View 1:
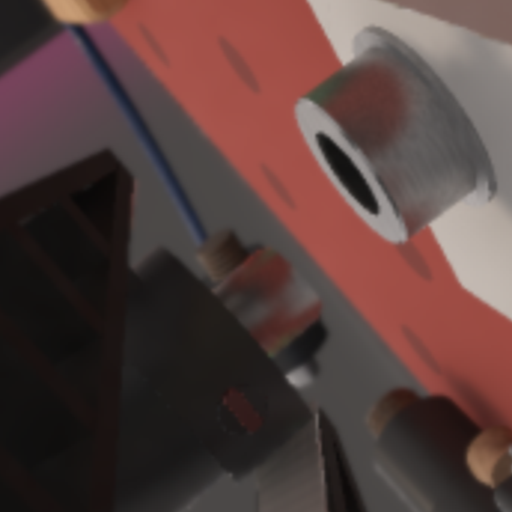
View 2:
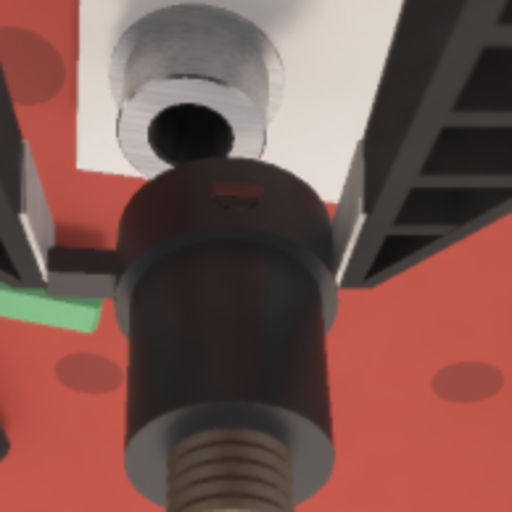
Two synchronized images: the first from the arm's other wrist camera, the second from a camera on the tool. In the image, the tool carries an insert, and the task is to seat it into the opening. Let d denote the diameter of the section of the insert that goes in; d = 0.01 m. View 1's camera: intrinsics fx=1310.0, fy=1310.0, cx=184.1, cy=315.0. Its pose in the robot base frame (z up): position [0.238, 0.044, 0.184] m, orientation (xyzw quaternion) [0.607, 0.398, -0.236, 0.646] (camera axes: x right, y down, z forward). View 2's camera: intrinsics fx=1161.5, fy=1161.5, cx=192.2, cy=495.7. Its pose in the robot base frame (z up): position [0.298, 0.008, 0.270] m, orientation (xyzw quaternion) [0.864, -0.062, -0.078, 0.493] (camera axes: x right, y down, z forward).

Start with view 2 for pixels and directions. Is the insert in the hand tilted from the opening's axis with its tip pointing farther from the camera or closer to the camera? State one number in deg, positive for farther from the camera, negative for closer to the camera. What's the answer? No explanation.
2.7

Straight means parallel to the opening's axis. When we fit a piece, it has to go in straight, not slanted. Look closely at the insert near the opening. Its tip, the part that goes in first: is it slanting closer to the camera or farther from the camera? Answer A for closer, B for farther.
B

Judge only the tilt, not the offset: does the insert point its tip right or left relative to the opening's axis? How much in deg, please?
left, 4.1 degrees

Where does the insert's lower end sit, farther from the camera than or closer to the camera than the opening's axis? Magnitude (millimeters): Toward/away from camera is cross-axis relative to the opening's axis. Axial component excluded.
closer, 3.3 mm

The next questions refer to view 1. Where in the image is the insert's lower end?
(295, 277)

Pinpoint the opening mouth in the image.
(347, 173)

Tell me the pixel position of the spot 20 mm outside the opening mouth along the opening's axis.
(204, 280)

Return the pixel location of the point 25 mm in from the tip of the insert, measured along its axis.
(125, 428)

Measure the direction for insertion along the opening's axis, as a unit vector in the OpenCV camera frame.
[0.80, -0.60, 0.05]

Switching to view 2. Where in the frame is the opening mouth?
(190, 137)

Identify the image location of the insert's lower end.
(223, 188)

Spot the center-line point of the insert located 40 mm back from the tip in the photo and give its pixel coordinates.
(228, 452)

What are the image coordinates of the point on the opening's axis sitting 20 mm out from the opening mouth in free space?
(178, 252)

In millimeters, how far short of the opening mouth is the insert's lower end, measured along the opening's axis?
11.8 mm

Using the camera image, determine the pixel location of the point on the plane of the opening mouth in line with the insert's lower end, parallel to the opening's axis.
(229, 121)

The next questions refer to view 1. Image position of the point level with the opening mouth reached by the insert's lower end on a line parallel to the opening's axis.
(379, 214)
